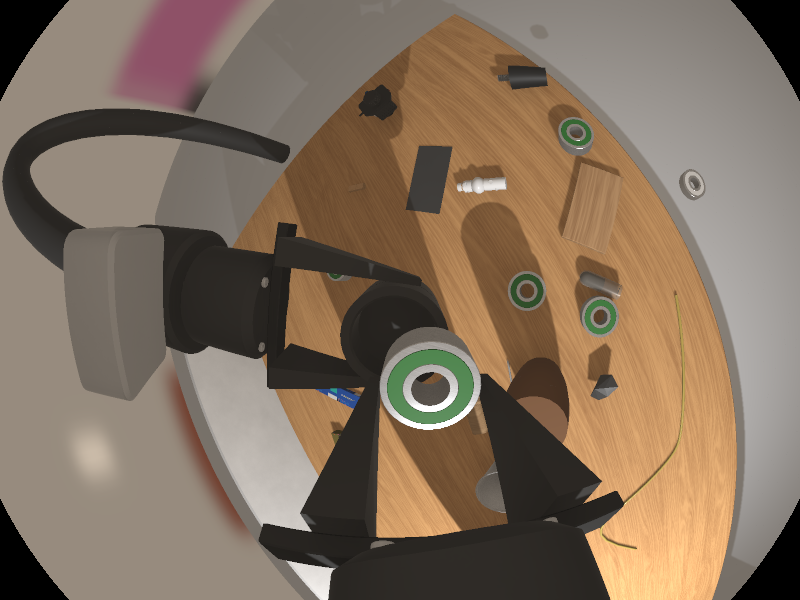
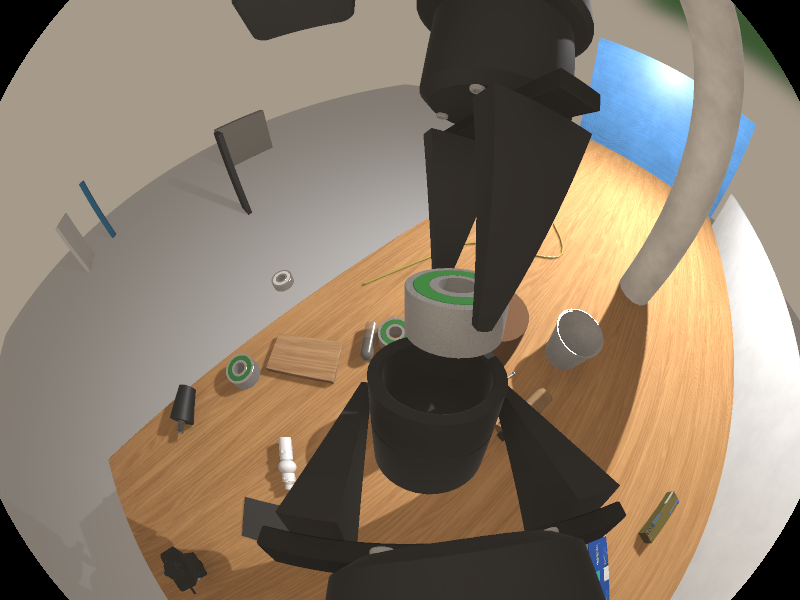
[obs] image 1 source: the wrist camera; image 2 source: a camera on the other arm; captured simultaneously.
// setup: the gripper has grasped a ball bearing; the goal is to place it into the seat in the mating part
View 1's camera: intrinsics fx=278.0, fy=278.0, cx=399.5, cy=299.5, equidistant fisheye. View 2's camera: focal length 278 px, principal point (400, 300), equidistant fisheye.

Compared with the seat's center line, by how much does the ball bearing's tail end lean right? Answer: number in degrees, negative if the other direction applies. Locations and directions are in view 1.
0
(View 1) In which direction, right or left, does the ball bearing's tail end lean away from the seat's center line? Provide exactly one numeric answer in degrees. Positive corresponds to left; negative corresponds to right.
0
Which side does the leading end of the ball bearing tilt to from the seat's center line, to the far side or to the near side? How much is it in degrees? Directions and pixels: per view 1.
0°
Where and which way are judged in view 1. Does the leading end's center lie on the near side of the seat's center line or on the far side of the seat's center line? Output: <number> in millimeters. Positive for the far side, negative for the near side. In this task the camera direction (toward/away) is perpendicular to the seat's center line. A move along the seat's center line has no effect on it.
11.1
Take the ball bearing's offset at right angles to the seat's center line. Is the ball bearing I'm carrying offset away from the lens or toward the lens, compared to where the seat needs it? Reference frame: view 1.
It's offset away from the lens.
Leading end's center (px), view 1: (428, 369)
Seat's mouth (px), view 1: (394, 340)
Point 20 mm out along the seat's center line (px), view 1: (390, 357)
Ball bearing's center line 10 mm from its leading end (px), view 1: (429, 379)
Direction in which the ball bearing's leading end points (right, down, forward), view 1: [0.05, -0.19, 0.98]
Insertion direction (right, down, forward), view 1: [0.04, -0.19, 0.98]
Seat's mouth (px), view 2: (438, 370)
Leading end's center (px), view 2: (453, 328)
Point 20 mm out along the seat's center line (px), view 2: (442, 323)
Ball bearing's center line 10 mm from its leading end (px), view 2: (456, 306)
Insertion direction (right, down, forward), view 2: [-0.01, 0.91, 0.42]
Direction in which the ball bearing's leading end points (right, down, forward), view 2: [0.00, 0.91, 0.42]
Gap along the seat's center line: 7.6 mm
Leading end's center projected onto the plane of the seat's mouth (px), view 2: (452, 343)
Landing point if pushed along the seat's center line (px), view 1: (427, 362)
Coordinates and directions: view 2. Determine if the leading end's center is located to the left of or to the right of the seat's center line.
Right
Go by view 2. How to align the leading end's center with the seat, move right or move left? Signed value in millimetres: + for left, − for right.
4.2
